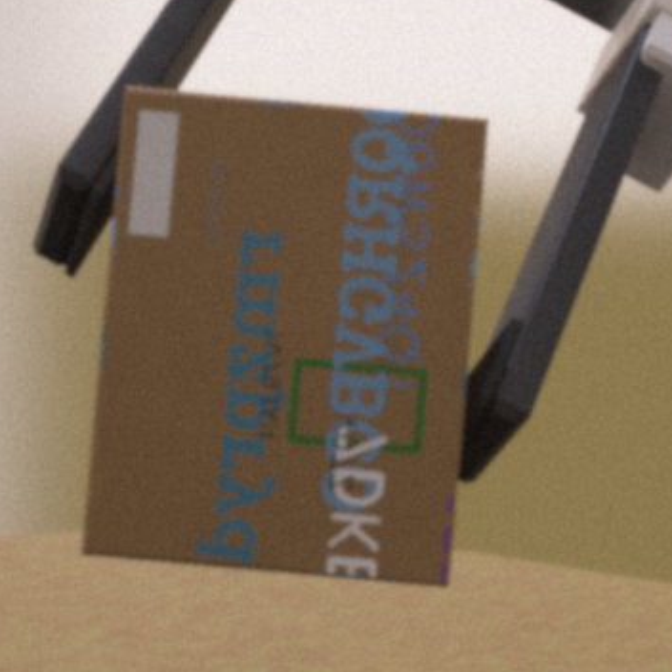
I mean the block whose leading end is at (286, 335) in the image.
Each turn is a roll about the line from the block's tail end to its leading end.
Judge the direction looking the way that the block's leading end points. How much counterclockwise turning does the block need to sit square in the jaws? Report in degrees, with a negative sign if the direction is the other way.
23
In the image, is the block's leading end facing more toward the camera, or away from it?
toward
